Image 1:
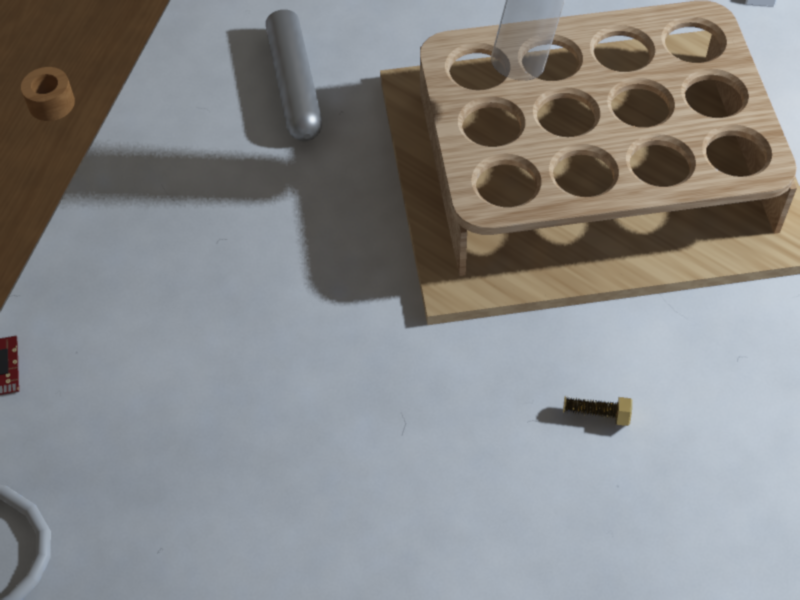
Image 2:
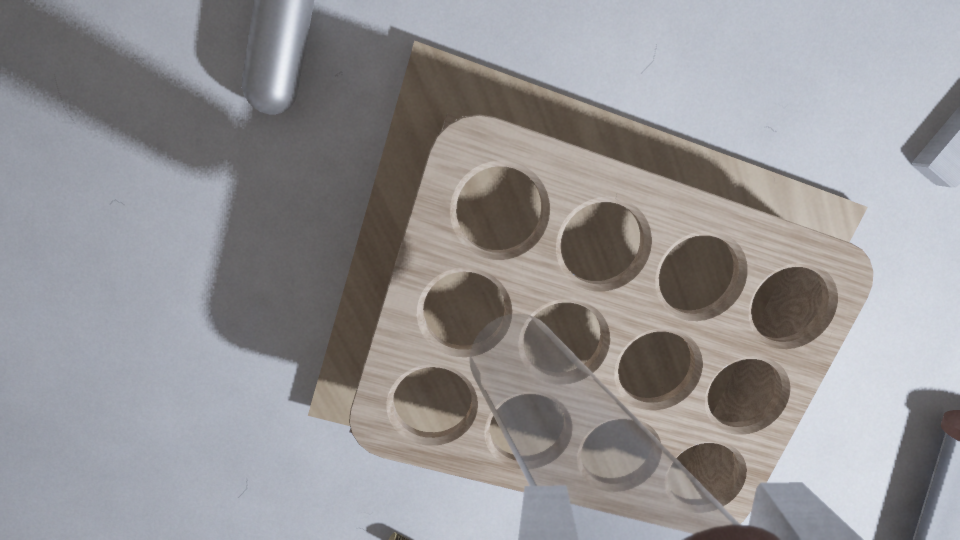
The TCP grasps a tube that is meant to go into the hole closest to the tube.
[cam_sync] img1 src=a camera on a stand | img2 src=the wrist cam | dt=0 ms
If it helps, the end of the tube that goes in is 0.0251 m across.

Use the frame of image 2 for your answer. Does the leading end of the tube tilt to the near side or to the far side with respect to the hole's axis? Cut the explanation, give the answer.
Near side

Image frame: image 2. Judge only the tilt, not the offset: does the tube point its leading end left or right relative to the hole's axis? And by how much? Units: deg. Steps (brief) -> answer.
Leading end at (511, 354)
50 mm back along its center line: (588, 460)
If it were straight, that would be at (543, 464)
The difference has a component of 45.6 px right
At about 5.11 px/mm, that's 45.6 / 5.11 = 8.9 mm
Its rear end leans asin(8.9 / 50) = 10° that way, so its leading end points left
So: Left, 10°

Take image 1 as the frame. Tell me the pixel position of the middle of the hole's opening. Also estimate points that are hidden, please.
(491, 121)

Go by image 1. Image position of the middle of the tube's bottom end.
(517, 63)

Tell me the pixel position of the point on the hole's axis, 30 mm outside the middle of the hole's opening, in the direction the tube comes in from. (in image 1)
(494, 78)

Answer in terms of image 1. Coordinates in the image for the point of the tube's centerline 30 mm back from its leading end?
(531, 12)

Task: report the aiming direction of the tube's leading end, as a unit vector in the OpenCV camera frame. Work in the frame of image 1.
[-0.15, 0.61, 0.78]

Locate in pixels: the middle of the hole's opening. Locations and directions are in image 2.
(464, 313)

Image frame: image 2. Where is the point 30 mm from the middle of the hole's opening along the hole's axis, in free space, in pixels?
(468, 350)

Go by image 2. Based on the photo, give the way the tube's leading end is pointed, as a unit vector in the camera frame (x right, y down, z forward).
[-0.25, -0.27, 0.93]

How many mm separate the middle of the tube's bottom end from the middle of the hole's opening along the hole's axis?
33.4 mm

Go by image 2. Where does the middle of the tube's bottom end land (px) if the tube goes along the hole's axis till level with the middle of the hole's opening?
(499, 312)

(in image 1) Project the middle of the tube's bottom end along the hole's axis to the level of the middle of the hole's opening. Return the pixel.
(513, 112)
